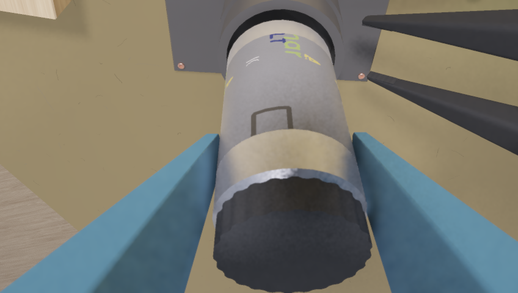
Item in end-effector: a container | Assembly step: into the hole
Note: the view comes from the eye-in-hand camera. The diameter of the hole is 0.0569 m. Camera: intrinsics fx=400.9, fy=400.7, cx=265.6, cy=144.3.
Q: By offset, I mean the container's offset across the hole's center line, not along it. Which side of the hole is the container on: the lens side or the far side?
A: the lens side
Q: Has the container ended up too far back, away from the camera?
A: No
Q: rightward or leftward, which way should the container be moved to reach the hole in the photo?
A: rightward
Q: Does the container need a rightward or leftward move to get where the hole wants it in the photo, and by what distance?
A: Rightward, 1 mm
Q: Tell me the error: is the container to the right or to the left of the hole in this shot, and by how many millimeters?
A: To the left, 1 millimeter
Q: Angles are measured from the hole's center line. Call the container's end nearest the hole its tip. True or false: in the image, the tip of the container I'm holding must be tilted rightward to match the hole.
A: True
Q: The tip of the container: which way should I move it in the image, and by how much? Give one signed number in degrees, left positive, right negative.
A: -3°
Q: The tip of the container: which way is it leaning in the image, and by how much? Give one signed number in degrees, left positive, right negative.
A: 3°
